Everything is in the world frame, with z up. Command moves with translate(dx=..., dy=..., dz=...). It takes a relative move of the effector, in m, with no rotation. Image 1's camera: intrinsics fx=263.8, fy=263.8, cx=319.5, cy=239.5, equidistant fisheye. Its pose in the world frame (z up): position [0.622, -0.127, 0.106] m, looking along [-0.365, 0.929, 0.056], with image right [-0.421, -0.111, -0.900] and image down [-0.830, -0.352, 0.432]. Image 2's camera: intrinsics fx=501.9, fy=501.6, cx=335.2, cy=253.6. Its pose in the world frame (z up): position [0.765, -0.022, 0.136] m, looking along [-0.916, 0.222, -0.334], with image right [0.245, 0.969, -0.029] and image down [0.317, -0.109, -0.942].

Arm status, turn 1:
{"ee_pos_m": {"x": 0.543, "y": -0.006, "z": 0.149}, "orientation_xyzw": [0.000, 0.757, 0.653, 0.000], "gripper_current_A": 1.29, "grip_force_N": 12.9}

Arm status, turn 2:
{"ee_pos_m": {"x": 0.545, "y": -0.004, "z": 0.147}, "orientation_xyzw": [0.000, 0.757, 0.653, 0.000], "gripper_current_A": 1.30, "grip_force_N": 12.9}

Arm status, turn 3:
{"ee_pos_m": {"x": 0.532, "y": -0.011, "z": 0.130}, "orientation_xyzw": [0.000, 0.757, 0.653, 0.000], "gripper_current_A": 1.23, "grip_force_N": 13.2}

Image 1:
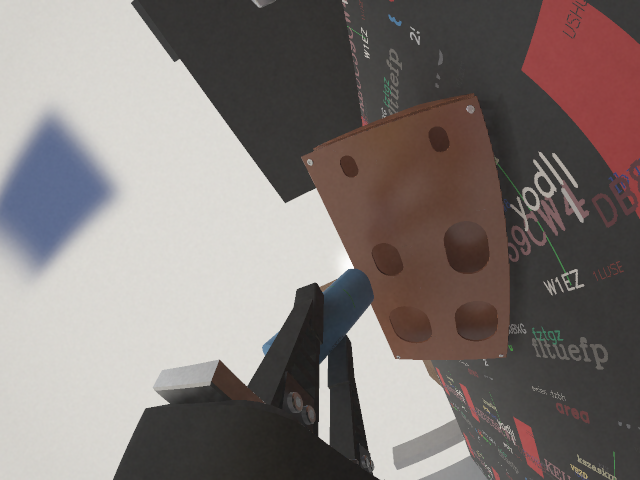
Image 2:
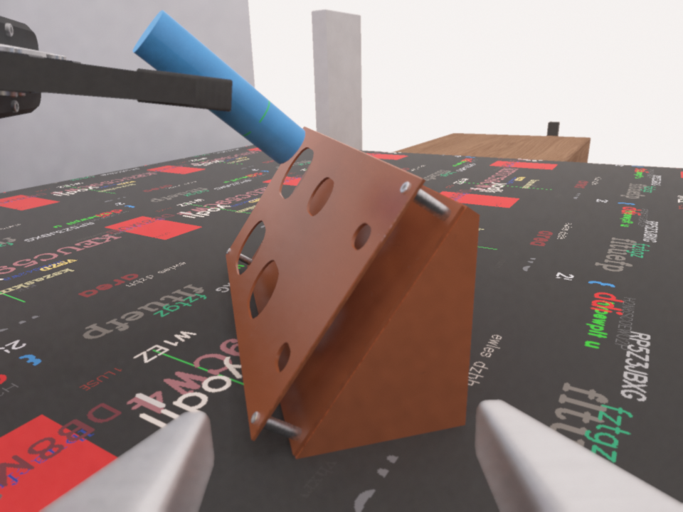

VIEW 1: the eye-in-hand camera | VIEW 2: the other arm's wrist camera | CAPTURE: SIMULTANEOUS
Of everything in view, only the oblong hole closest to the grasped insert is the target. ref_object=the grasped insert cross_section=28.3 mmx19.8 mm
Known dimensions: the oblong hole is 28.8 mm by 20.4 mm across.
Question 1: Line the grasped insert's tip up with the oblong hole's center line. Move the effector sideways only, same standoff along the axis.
translate(dx=0.000, dy=-0.008, dz=-0.011)

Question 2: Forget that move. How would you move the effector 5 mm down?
translate(dx=0.000, dy=0.000, dz=-0.005)

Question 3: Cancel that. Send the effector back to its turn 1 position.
translate(dx=0.011, dy=0.005, dz=0.019)
